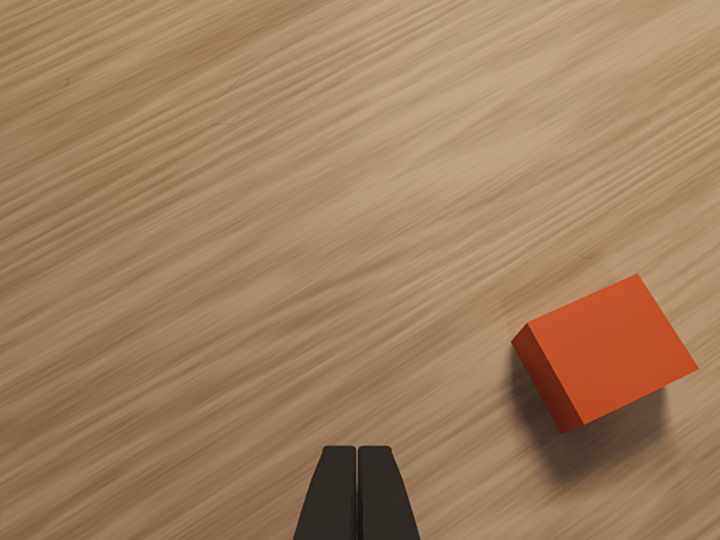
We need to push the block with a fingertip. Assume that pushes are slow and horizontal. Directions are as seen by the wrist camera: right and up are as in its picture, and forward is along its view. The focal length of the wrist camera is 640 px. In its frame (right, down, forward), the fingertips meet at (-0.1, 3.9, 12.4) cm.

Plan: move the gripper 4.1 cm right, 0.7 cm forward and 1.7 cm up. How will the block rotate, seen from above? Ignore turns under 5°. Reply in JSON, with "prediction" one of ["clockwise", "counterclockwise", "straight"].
{"prediction": "straight"}

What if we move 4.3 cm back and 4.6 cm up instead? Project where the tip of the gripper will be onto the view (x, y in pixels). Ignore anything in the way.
(355, 210)
